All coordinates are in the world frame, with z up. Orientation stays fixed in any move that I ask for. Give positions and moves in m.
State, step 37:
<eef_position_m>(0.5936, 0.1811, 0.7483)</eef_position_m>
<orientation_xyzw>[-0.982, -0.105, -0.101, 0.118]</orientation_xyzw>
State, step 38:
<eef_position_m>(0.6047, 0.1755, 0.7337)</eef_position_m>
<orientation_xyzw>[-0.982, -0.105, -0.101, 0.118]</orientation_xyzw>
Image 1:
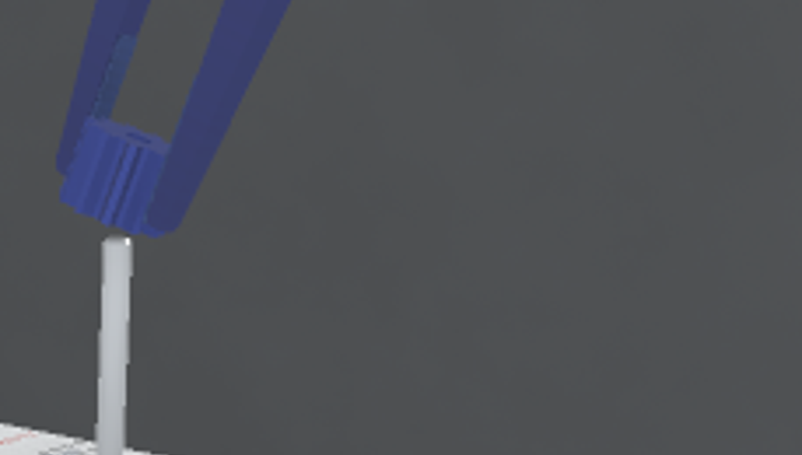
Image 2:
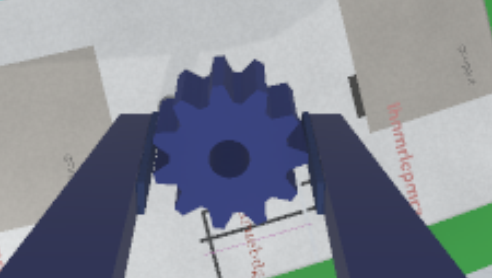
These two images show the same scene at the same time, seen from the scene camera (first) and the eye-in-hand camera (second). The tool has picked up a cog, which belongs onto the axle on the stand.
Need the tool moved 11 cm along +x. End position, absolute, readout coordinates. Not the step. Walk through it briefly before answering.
Now at (0.6047, 0.1755, 0.7337)
Move by (0.1100, 0.0000, 0.0000)
x: 0.6047 + 0.1100 = 0.7147
y: 0.1755 + 0.0000 = 0.1755
z: 0.7337 + 0.0000 = 0.7337
So: (0.7147, 0.1755, 0.7337)

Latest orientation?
[-0.982, -0.105, -0.101, 0.118]
